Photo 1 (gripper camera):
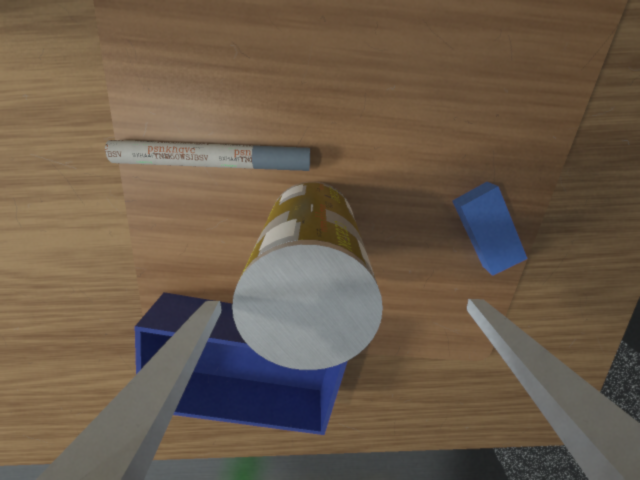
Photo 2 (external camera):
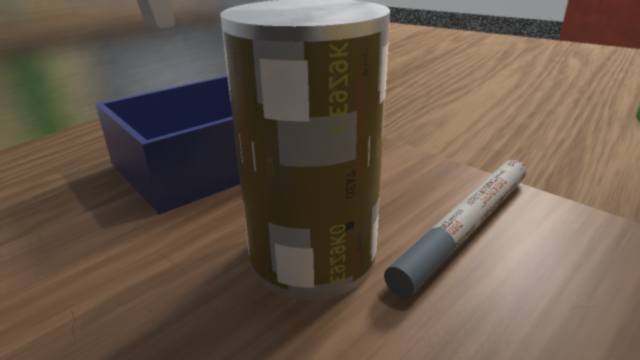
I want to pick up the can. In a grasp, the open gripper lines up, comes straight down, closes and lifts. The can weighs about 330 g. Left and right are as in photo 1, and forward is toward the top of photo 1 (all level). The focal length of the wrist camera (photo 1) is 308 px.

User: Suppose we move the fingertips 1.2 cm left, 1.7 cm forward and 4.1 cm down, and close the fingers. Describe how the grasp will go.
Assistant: It slips out as the fingers close.

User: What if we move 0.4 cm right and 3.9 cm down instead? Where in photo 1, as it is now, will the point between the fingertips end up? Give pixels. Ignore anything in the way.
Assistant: (345, 262)

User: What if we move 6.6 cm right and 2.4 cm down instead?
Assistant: (474, 275)

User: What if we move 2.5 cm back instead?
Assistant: (342, 351)

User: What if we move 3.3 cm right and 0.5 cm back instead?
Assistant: (422, 315)

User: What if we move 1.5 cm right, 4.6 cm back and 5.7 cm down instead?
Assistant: (358, 313)

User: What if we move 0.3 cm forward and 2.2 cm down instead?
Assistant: (340, 272)

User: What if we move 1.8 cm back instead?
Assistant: (343, 338)

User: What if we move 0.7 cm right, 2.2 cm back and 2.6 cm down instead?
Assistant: (352, 311)
